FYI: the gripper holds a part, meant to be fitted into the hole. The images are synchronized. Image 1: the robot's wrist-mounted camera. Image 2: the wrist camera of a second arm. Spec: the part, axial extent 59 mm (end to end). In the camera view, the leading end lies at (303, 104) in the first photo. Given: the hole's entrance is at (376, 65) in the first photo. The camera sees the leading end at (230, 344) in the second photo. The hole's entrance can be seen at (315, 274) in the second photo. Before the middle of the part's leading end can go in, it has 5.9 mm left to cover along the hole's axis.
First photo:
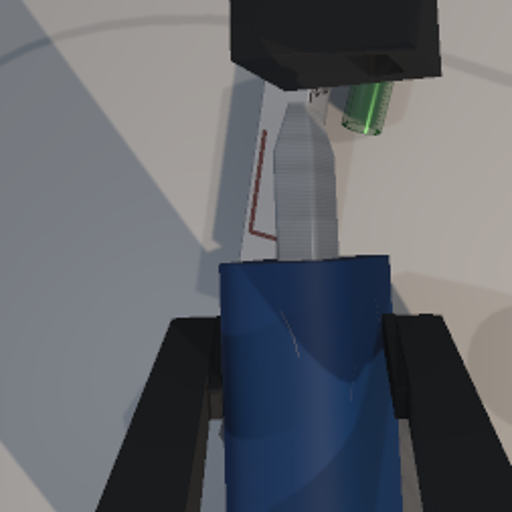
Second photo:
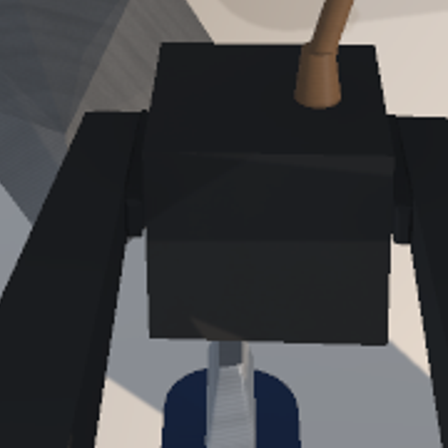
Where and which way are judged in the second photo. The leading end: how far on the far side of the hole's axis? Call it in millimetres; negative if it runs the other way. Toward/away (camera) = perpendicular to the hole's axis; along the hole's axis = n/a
-5.3
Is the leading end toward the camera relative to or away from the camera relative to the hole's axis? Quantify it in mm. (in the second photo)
Toward, 5.3 mm
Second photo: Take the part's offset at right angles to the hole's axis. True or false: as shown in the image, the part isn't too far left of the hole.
False
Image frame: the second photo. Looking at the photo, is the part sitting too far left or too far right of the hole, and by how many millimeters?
Too far left, 9.8 mm
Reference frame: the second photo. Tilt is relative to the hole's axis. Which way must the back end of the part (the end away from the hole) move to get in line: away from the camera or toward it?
Toward it
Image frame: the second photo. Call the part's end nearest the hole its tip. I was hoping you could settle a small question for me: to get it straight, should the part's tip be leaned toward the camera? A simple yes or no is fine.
No
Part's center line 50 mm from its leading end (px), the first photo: (318, 464)
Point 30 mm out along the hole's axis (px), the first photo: (387, 272)
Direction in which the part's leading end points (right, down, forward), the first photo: [-0.03, -0.99, 0.15]
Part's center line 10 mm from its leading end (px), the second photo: (230, 410)
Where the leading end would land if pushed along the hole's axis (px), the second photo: (230, 301)
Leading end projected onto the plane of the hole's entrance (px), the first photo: (302, 64)
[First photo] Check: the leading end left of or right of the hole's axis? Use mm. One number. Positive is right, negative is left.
-10.8
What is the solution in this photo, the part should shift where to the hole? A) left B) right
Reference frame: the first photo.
B
